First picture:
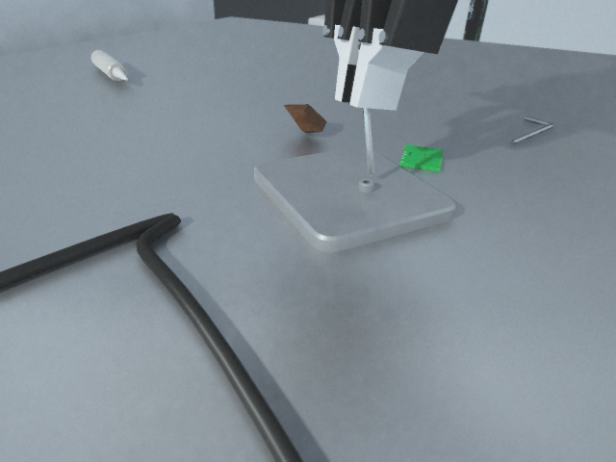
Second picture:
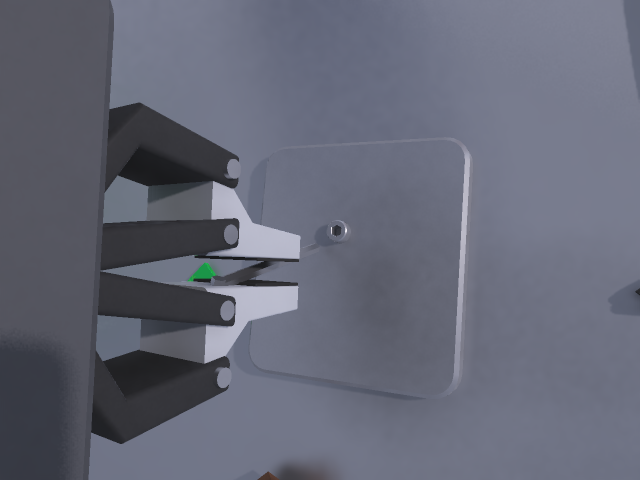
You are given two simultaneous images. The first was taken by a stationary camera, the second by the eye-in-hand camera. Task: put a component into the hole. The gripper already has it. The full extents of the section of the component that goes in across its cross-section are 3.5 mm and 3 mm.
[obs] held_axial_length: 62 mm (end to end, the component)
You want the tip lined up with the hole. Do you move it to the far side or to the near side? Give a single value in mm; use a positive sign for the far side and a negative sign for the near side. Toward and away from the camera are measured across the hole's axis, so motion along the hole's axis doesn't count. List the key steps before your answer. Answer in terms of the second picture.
The second picture: tip at [315, 247], hole at [336, 230]
The first picture: tip at [371, 173], hole at [366, 181]
Let g be the gap along the axis, d the offset away from the second picture's camera, and s the offset downward in the second picture
s ≈ 7.7 mm
In the second picture it looks 4.5 mm out along the axis: 0.43 g + 0.9 d - 0.04 s = 4.5
In the first picture it looks 4.4 mm out along the axis: 0.9 g + 0.16 d + 0.4 s = 4.4
Solving: g = 0.6 mm, d = 5.1 mm
Answer: -5.1
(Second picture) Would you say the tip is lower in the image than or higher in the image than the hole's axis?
lower
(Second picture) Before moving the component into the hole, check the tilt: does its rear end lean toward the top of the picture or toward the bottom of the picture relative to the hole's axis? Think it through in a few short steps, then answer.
Tip at [315, 247]
50 mm back along its center line: [239, 276]
If it were straight, that would be at [233, 224]
The difference has a component of 47.3 px toward the bottom of the picture
At about 3.82 px/mm, that's 47.3 / 3.82 = 12.4 mm
Its rear end leans asin(12.4 / 50) = 14° that way, so its tip points toward the top of the picture
Answer: down
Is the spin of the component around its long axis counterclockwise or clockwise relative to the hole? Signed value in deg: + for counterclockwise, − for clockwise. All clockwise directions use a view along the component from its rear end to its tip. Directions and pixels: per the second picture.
-18
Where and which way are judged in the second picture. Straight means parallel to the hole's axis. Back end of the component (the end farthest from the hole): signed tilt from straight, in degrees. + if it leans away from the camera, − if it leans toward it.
-7°
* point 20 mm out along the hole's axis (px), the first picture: [371, 143]
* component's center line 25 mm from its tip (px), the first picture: [367, 124]
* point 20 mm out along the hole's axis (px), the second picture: [310, 220]
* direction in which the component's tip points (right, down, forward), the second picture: [0.39, -0.14, 0.91]
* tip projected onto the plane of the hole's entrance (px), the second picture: [316, 247]
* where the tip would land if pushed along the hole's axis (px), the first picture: [371, 174]
